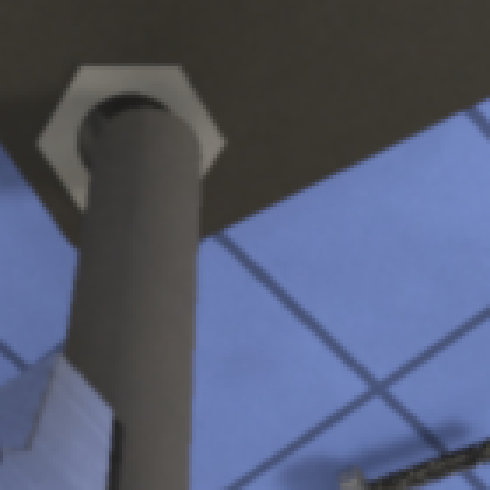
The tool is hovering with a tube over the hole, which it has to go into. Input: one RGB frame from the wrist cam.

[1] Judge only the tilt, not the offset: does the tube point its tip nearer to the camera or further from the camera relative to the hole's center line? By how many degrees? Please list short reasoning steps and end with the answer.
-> Tip at (147, 154)
50 mm back along its center line: (127, 373)
If it were straight, that would be at (132, 335)
The difference has a component of 40.5 px further from the camera
At about 6.94 px/mm, that's 40.5 / 6.94 = 5.8 mm
Its rear end leans asin(5.8 / 50) = 7° that way, so its tip points nearer to the camera
Final answer: nearer, 7°

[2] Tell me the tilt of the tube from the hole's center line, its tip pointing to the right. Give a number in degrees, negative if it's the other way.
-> 0
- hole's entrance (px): (130, 143)
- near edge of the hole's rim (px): (134, 93)
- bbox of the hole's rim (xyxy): [76, 93, 184, 191]
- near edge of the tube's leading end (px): (152, 107)
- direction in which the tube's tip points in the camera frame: [0.11, -0.63, 0.77]
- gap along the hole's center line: 6.0 mm
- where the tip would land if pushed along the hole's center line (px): (148, 137)
